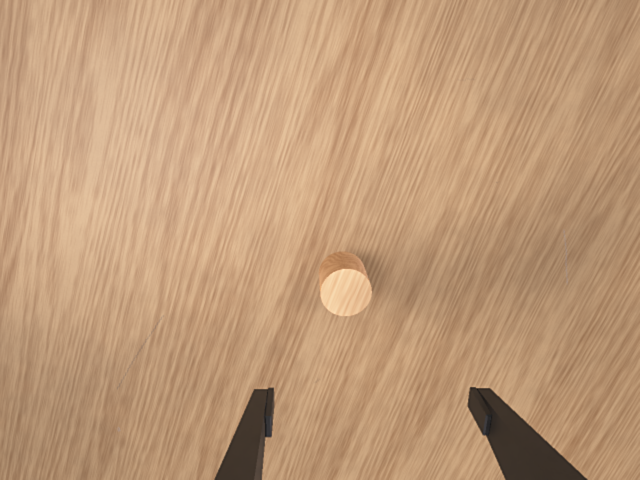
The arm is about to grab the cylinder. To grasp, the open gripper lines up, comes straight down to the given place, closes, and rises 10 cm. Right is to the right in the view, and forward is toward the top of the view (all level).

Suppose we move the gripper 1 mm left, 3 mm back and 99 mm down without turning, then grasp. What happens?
It's held firmly, and lifts cleanly.

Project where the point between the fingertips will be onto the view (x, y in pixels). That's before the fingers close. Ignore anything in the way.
(344, 288)

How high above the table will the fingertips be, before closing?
17 mm

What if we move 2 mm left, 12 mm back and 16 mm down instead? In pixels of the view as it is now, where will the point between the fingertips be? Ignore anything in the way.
(359, 398)

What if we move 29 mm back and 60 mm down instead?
(352, 370)
